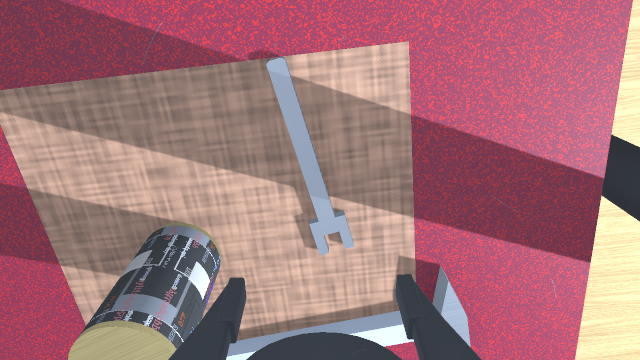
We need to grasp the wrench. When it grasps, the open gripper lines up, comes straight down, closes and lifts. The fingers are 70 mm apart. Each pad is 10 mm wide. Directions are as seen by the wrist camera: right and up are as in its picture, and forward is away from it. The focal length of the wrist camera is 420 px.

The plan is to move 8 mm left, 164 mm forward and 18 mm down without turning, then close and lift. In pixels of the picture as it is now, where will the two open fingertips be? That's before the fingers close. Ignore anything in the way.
(270, 259) and (351, 257)

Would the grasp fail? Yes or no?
Yes
